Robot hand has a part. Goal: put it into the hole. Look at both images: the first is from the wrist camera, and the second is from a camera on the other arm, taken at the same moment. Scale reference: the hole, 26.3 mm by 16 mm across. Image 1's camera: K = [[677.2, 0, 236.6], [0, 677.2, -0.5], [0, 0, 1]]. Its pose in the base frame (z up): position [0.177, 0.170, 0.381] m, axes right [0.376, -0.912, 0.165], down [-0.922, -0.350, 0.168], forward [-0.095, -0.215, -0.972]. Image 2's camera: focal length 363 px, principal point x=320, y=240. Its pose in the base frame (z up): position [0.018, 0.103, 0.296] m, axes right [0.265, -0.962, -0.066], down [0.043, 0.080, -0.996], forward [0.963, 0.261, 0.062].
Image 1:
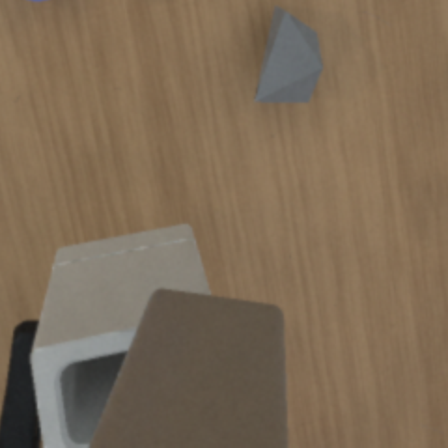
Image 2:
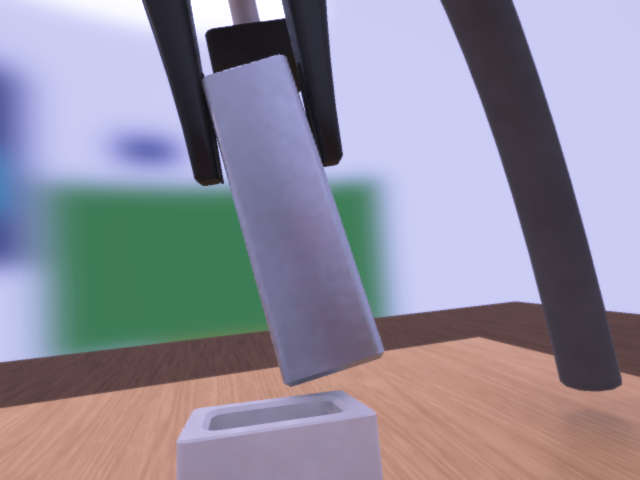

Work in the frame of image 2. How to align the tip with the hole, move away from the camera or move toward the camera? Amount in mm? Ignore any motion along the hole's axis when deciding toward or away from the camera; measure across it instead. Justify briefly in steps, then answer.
Image 2: tip at x=335, y=368, hole at x=276, y=410
Image 1: tip at x=213, y=332, hole at x=134, y=394
Let g be the gap along the axis, d the offset away from image 2's camera, and s the offset to the right in image 2
s ≈ 13.9 mm
In image 2 it looks 7.8 mm out along the axis: 0.98 g + 0.21 d - 0.02 s = 7.8
In image 1 it looks -8.3 mm out along the axis: 0.52 g - 0.85 d + 0.06 s = -8.3
Solving: g = 5.3 mm, d = 14.0 mm
So: 14.0 mm toward
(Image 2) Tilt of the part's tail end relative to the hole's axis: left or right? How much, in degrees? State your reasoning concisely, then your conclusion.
Tip at x=335, y=368
50 mm back along its center line: x=280, y=186
If it were straight, that would be at x=319, y=179
The difference has a component of 39.9 px left
At about 3.63 px/mm, that's 39.9 / 3.63 = 11.0 mm
Its tail end leans asin(11.0 / 50) = 13° that way, so its tip points right
So: 13° left
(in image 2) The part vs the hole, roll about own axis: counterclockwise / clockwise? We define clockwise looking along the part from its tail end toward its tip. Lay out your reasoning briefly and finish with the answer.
Across its tip, its midline runs from x=291, y=382 to x=378, y=354
Matched to the hole, that would run from x=292, y=384 to x=376, y=353
So it's rolled about 14° clockwise
So: Clockwise
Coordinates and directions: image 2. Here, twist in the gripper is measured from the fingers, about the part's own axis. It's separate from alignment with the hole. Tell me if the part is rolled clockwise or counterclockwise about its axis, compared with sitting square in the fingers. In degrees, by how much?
8° clockwise
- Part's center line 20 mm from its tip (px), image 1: x=202, y=396
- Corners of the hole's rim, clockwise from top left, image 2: x=212, y=410, x=328, y=394, x=348, y=410, x=205, y=430
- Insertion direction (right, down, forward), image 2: [0.08, 0.97, -0.21]
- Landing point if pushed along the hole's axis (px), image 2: x=337, y=391
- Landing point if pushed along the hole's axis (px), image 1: x=210, y=318
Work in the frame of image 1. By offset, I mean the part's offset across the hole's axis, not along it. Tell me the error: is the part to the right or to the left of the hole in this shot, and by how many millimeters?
To the right, 16.1 millimeters
